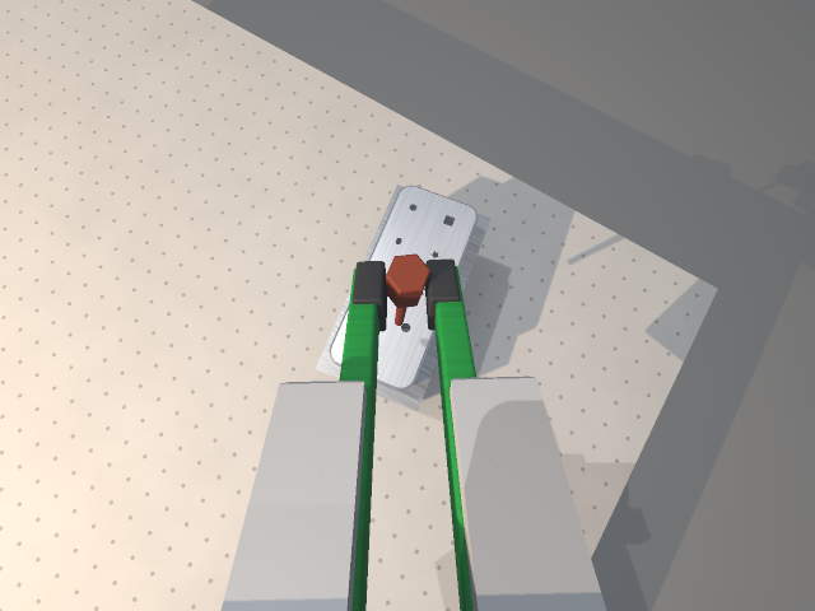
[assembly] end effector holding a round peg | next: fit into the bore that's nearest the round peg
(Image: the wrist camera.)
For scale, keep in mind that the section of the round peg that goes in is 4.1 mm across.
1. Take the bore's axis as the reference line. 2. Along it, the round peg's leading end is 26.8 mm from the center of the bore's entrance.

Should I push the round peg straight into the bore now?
No. Tilt the round peg's rear end 4° left and 2° down in the image, pivoting on its leading end. Move the round peg 2.9 mm right and 0.9 mm up in the image. Then guide it straight in.
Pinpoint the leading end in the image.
(398, 321)
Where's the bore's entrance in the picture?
(405, 327)
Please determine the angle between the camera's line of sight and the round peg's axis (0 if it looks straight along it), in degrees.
12°
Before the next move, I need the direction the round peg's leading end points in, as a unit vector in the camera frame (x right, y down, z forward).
[-0.06, 0.24, 0.97]
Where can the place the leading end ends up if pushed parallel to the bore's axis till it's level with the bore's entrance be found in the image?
(400, 329)
